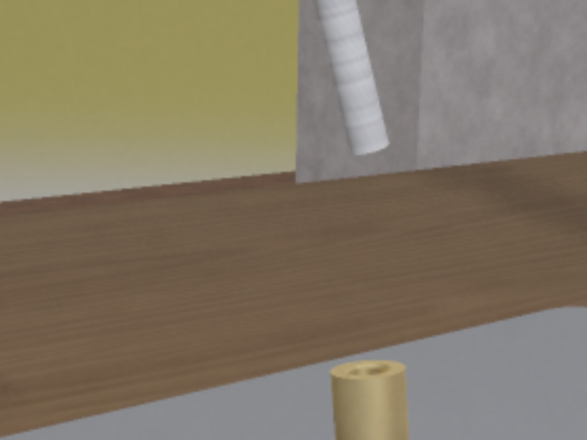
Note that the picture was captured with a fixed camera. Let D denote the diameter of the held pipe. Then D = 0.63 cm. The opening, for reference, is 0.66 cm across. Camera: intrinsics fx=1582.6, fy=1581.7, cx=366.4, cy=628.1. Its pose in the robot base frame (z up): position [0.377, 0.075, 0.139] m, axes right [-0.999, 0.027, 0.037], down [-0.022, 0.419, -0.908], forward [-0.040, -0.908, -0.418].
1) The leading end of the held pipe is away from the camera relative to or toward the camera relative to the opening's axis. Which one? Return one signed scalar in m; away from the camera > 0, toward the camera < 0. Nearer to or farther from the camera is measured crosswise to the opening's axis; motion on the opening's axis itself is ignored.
0.001
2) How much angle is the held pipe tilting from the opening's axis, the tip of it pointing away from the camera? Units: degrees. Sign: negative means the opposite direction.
4.6
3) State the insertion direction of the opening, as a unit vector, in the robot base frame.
[-0.10, 0.03, -0.99]
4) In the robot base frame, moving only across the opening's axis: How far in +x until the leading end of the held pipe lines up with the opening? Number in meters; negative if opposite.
0.002
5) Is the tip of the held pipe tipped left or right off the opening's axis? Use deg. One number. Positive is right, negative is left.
10.2
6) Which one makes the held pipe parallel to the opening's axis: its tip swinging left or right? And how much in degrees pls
Left, 10.2°
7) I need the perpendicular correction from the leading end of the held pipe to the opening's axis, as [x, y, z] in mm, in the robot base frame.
[2.3, 0.6, -0.2]
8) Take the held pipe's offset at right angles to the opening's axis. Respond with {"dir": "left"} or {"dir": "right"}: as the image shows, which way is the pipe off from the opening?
{"dir": "right"}
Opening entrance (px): (367, 369)
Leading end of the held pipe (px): (369, 148)
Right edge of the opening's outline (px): (387, 368)
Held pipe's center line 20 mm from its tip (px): (337, 15)
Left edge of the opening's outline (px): (347, 370)
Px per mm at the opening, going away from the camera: 1.5
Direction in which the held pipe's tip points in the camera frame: [0.24, 0.86, 0.46]
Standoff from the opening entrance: 0.035 m
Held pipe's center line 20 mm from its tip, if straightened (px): (361, 11)
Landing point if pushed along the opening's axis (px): (382, 367)
